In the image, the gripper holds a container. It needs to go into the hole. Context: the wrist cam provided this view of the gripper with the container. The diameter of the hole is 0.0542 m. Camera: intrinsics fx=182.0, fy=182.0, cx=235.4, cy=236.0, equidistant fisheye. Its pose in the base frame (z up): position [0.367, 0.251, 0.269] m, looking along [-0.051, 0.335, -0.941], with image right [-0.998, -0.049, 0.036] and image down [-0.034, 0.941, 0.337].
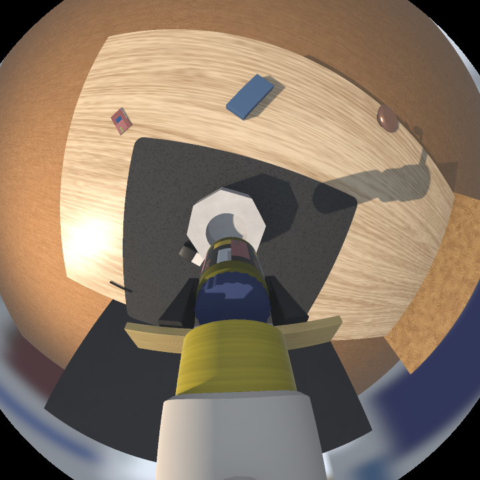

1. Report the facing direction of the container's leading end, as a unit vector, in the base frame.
[0.00, 0.01, -1.00]
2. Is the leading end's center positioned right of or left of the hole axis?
Right
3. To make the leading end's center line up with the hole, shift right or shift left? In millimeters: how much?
5.3 mm left
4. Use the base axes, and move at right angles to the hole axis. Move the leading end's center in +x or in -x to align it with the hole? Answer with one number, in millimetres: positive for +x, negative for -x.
+5.4
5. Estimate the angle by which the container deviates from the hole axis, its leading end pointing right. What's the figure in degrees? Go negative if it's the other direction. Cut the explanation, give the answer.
0
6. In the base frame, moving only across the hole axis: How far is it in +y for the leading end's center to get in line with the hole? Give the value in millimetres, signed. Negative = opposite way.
-3.9
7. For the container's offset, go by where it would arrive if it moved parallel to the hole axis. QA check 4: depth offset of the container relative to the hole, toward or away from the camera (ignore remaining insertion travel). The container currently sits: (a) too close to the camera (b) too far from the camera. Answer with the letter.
b
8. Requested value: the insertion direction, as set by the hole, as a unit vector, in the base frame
[0.00, 0.00, -1.00]
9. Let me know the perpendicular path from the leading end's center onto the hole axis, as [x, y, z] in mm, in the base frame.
[5.4, -3.9, 0.0]
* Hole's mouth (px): (226, 233)
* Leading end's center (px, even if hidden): (231, 260)
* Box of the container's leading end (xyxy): [207, 238, 254, 280]
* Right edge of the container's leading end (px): (254, 260)
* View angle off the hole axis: 19°
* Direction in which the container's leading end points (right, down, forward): [-0.03, -0.32, 0.95]
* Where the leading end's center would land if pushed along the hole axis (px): (230, 236)
